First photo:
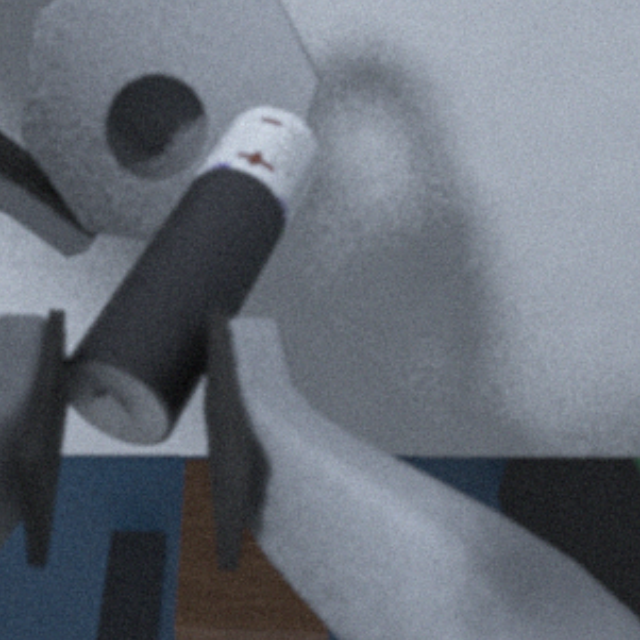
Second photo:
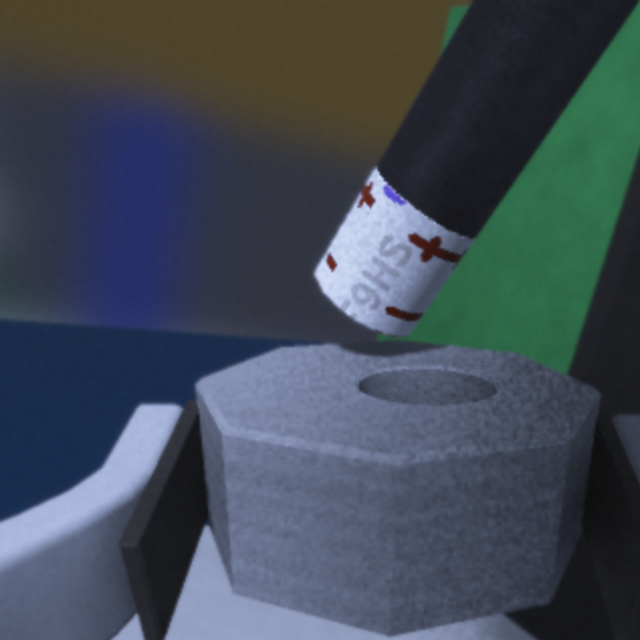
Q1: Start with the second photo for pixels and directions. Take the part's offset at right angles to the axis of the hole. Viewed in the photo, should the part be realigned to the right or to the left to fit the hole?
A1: Right
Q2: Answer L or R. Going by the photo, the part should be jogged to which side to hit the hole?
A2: R
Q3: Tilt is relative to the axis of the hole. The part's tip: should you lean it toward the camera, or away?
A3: toward
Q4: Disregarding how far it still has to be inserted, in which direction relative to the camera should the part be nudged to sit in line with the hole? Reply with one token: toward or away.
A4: toward
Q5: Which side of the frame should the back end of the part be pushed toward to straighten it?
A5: Left
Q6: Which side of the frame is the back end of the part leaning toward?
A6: Right
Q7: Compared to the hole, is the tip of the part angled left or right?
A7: Left.
